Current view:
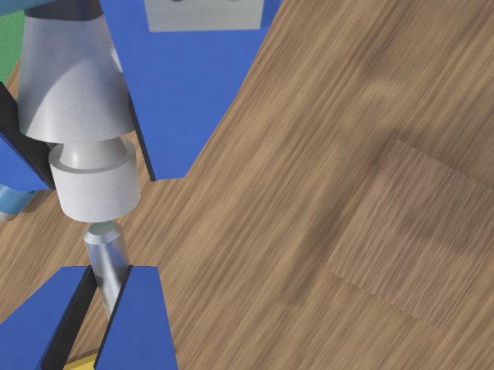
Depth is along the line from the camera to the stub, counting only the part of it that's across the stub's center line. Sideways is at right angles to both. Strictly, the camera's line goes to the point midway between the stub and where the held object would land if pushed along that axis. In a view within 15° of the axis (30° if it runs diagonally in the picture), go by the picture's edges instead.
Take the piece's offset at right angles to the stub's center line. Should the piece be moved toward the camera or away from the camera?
toward the camera
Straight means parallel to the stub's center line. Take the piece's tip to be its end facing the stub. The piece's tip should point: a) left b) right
b
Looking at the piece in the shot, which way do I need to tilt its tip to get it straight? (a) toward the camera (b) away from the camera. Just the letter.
a
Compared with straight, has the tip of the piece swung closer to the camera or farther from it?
farther
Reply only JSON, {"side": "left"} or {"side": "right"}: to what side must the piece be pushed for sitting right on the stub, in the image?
{"side": "left"}
